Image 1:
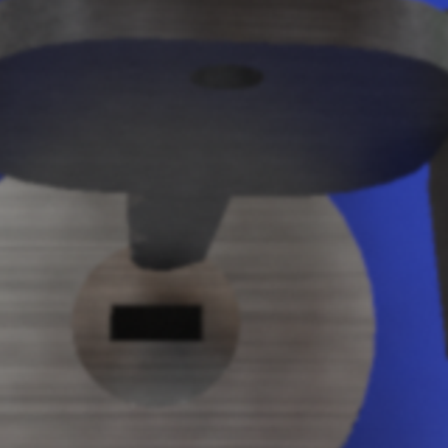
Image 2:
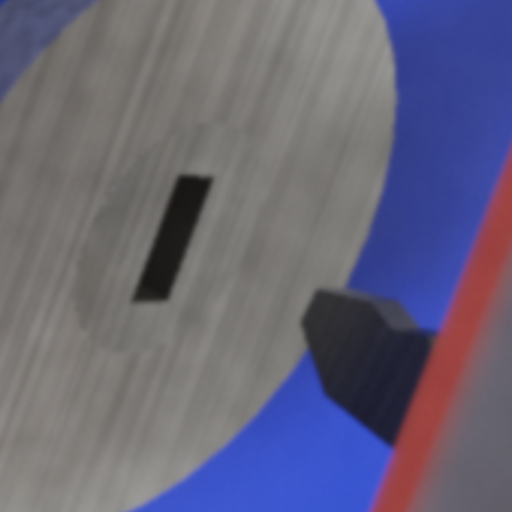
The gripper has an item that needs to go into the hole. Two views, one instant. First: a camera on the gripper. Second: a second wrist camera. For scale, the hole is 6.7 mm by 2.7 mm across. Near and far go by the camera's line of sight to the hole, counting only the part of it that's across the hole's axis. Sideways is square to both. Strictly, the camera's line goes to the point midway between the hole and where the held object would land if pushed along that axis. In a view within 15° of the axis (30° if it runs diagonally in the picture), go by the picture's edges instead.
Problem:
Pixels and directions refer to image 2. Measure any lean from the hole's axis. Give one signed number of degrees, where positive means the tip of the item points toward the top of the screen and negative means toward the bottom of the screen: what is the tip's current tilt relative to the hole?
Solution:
6.0

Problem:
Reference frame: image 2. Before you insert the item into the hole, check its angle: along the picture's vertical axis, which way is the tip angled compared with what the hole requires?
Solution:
Up

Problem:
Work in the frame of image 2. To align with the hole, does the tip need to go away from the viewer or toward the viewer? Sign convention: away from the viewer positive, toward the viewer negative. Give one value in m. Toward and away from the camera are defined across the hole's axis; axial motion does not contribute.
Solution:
-0.0029
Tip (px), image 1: [155, 255]
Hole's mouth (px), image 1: [156, 323]
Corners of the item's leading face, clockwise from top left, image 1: [142, 239], [168, 240], [168, 271], [142, 270]
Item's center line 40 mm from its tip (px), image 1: [222, 60]
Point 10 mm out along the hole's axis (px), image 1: [153, 288]
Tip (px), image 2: [322, 304]
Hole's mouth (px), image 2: [172, 238]
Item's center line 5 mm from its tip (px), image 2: [395, 360]
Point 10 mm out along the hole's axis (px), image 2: [324, 329]
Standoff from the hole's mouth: 0.0074 m
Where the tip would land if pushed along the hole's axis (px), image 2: [212, 239]
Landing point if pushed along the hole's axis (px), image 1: [157, 282]
